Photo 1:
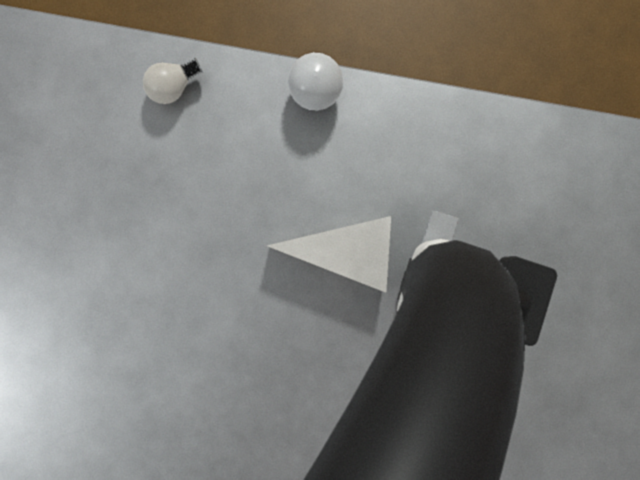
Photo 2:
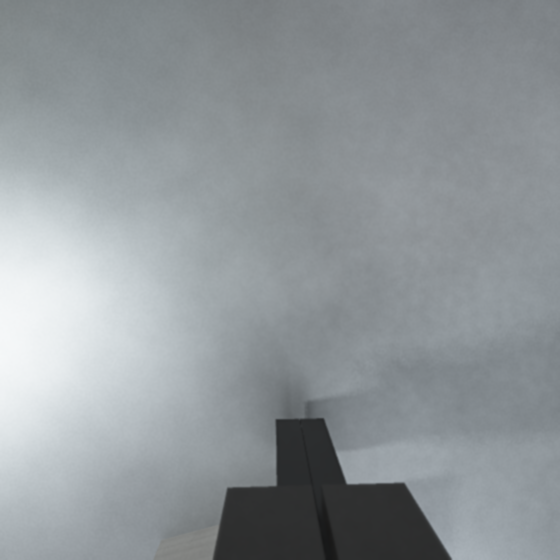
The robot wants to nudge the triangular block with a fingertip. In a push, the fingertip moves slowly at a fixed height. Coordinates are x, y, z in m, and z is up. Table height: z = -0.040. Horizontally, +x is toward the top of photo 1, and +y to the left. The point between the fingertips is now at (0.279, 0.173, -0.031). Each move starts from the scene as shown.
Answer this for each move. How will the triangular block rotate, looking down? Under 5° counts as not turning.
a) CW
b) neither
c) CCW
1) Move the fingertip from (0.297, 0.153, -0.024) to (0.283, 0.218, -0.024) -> a
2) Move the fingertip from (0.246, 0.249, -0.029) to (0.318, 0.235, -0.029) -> b
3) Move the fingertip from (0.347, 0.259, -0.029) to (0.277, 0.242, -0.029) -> c
